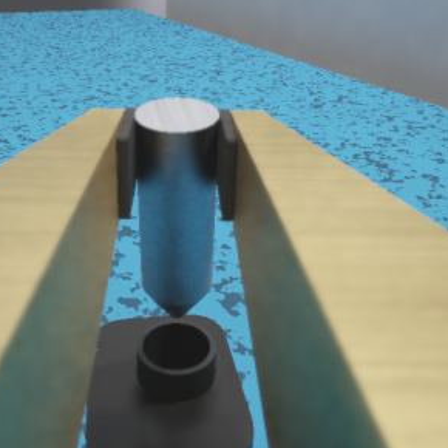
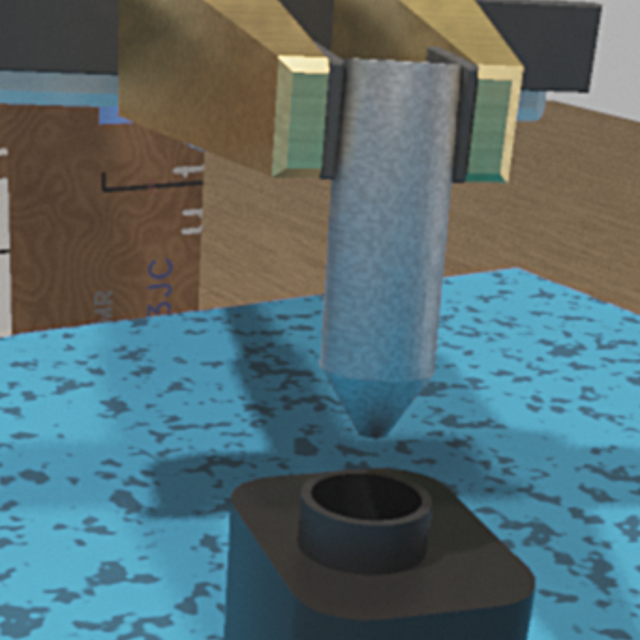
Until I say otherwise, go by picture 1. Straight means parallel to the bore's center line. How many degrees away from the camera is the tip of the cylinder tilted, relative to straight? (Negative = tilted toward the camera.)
7°
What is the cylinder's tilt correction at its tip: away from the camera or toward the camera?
The tip needs 7° toward the camera.
